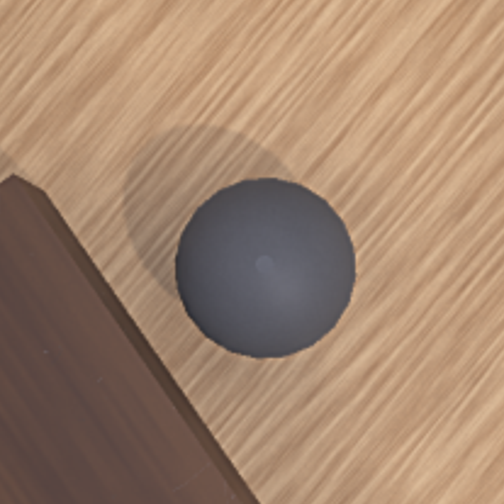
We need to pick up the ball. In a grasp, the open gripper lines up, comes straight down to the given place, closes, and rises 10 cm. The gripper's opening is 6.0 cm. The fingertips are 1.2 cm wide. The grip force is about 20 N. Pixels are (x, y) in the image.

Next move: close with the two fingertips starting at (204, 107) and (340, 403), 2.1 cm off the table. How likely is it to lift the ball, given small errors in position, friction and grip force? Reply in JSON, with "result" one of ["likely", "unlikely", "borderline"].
{"result": "borderline"}
